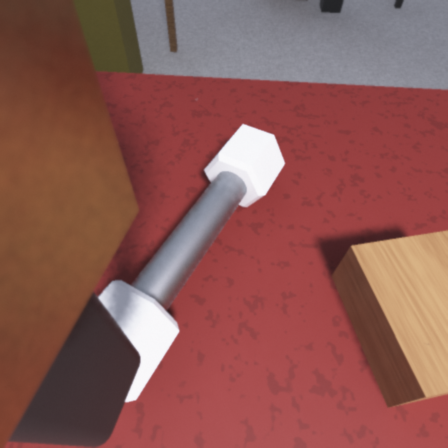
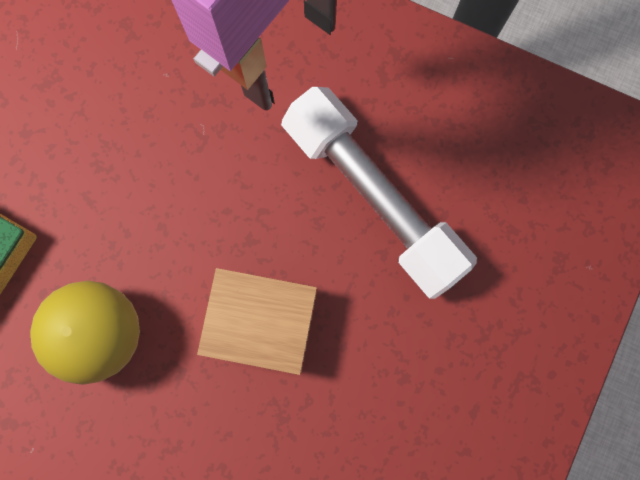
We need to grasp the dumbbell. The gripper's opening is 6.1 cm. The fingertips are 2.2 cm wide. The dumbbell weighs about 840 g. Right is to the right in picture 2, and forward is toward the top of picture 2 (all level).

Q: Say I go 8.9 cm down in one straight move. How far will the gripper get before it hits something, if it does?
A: All the way
